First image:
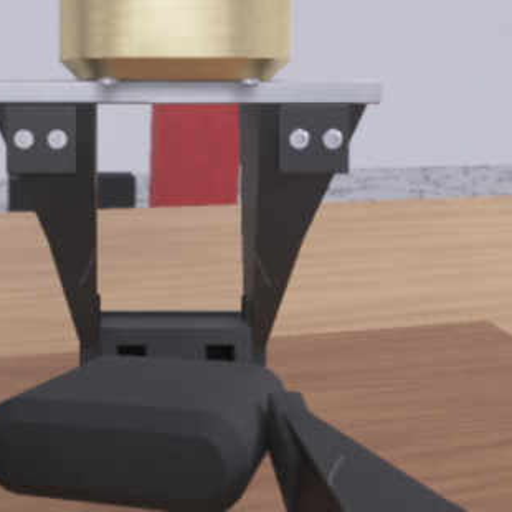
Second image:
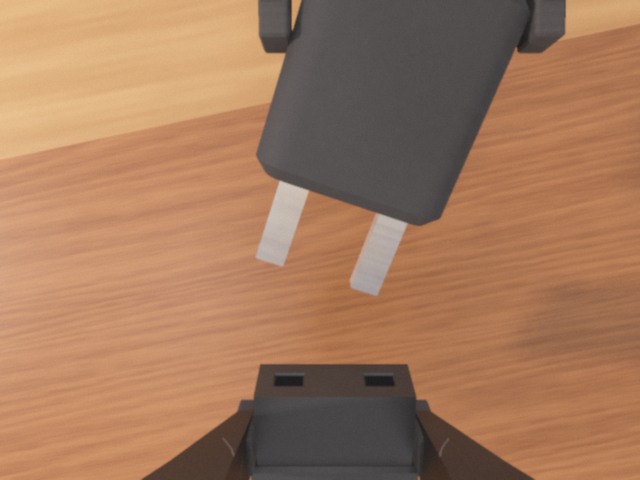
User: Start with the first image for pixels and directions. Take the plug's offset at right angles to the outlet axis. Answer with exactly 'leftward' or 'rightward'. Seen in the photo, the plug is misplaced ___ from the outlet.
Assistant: rightward
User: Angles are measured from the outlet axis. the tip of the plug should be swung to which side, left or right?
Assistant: left
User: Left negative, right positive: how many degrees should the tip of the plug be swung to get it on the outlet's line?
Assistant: -19.0°
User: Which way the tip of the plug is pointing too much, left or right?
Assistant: It points too much to the right.
